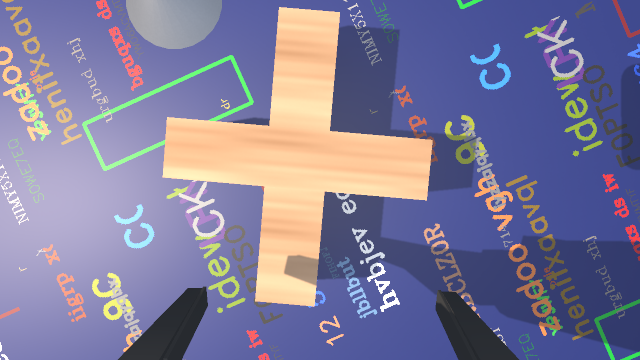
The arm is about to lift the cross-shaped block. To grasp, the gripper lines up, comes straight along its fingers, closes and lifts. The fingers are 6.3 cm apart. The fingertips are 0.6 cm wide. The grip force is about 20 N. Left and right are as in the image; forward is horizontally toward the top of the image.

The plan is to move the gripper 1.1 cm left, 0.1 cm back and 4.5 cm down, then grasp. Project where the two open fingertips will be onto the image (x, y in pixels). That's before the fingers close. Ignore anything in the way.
(216, 258) and (374, 260)

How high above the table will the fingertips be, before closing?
1.3 cm

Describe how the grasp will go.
It's held firmly, and lifts cleanly.
